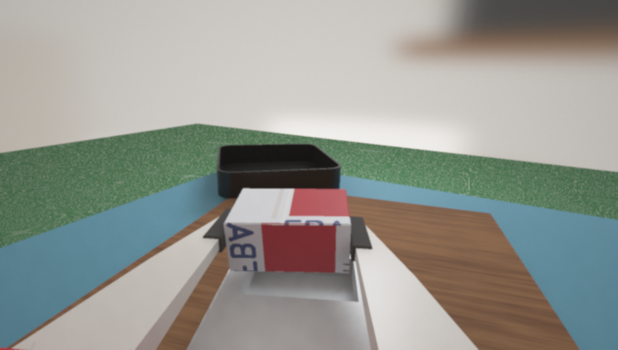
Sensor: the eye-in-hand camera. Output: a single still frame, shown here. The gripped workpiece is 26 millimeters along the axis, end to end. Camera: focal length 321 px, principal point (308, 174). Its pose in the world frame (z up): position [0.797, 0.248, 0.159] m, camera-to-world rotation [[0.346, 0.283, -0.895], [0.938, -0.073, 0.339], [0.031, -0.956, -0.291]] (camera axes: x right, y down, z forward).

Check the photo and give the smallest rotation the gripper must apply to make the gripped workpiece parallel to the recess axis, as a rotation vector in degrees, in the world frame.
[-5, -5, 0]
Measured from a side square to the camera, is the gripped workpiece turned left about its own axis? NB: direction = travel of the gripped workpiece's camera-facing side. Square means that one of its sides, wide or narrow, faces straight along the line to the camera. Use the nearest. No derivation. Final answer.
Yes
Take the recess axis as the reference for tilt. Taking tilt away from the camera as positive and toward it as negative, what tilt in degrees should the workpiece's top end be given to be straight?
+6°
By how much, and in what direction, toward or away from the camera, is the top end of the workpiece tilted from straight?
6° toward the camera
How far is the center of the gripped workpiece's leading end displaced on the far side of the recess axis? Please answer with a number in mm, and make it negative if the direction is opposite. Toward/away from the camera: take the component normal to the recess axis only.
3.3
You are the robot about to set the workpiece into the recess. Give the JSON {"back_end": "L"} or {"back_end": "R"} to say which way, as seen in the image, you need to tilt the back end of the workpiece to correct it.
{"back_end": "R"}
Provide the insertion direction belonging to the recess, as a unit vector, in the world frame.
[0.00, 0.00, -1.00]
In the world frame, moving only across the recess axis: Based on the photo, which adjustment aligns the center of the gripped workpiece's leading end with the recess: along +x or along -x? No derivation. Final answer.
+x
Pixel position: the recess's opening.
(300, 274)
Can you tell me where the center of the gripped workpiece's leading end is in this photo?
(292, 249)
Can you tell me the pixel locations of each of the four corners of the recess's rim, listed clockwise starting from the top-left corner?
(254, 252), (353, 259), (358, 301), (237, 293)
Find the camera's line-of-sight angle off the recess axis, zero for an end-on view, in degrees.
56°
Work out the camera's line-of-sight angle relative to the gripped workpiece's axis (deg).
54°
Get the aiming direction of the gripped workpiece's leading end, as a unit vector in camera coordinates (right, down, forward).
[0.02, 0.92, 0.39]
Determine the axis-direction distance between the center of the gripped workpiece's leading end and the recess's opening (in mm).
12.0 mm
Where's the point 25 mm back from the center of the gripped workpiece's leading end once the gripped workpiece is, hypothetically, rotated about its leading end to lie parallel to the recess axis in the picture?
(293, 203)
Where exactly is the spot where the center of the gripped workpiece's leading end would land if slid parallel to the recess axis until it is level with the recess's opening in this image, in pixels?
(292, 270)
